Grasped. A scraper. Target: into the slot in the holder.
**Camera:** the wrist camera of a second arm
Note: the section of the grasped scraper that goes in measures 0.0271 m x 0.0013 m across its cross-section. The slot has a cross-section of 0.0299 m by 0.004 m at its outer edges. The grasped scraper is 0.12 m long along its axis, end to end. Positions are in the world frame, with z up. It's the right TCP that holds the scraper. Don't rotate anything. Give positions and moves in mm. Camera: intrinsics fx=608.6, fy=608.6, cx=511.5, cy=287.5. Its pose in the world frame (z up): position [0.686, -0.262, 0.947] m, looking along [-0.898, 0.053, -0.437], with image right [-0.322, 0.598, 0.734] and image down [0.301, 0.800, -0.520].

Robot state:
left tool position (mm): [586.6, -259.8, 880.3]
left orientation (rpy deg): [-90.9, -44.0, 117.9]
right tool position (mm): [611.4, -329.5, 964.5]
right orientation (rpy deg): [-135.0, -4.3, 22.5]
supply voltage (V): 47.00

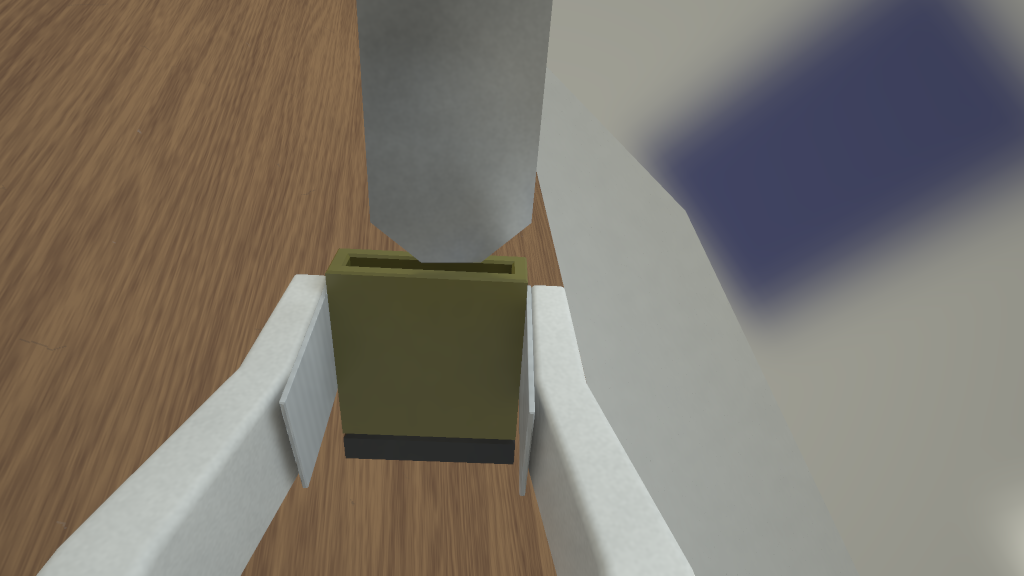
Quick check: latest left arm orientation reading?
[-90.9, -44.0, 117.9]
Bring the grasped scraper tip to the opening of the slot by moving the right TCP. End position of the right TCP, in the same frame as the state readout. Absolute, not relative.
[610.4, -331.7, 960.1]
